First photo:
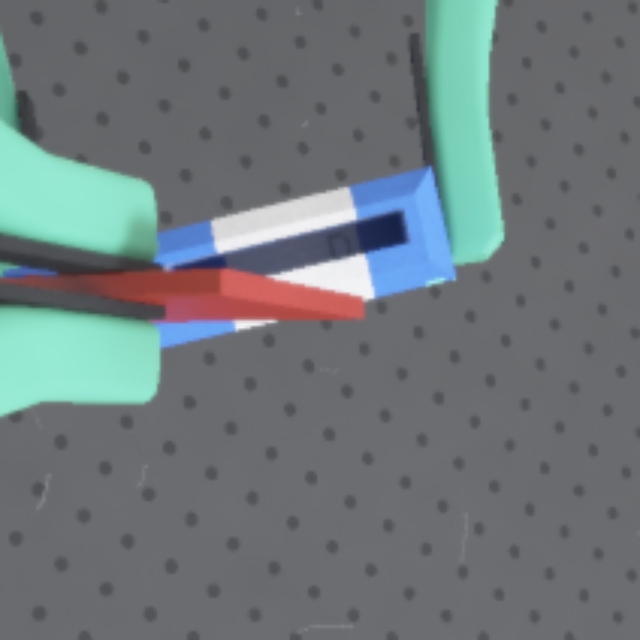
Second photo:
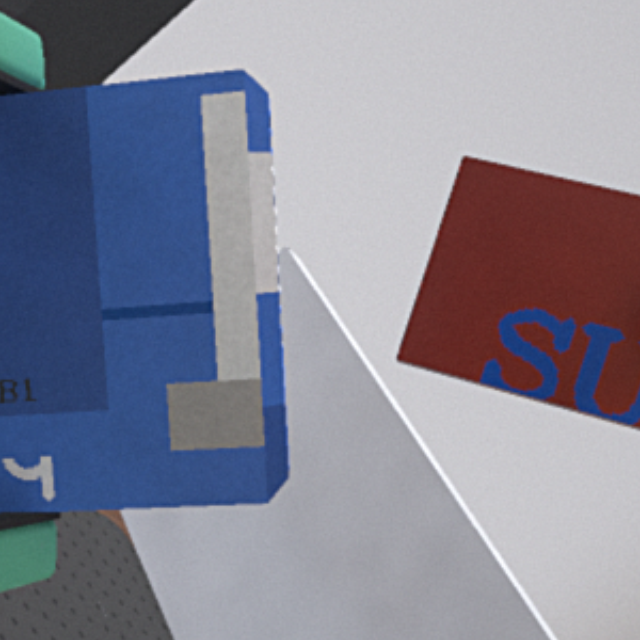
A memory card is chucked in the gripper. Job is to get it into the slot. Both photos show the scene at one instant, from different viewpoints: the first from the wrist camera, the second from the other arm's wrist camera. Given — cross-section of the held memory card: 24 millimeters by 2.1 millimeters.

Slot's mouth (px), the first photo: [286, 254]
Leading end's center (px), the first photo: [245, 310]
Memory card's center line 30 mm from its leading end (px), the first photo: [96, 287]
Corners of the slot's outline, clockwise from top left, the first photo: [164, 265], [402, 208], [410, 242], [172, 299]
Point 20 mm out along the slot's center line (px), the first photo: [281, 251]
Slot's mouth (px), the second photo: [276, 227]
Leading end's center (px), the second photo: [429, 259]
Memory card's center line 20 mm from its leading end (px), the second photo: [615, 306]
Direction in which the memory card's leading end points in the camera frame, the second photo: [-0.90, -0.30, 0.31]
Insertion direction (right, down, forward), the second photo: [-0.98, 0.05, 0.21]
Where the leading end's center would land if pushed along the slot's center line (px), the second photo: [279, 270]
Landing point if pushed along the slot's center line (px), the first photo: [252, 307]

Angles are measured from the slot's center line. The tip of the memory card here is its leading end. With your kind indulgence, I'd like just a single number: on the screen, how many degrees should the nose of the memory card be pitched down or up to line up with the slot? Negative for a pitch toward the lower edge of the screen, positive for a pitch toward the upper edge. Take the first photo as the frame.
+4°

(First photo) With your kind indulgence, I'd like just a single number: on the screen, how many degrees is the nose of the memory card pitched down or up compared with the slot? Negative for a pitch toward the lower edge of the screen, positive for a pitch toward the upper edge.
-4°

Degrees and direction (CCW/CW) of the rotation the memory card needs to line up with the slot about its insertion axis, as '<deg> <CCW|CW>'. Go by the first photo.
13 CCW

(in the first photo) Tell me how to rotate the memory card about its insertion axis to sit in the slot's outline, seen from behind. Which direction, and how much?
Counterclockwise, 13 degrees

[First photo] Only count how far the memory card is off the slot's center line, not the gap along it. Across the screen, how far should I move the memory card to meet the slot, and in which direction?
3.6 mm to the right

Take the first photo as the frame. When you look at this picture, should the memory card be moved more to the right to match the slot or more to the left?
right

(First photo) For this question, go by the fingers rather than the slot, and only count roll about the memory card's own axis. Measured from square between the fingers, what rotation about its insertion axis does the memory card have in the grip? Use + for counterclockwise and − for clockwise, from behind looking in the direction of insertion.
-2°

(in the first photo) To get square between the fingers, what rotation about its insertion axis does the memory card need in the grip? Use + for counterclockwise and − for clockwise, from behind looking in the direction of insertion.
2°

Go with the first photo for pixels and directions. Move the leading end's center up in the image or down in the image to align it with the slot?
Up

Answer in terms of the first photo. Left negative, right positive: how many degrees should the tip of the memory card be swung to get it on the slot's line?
-21°
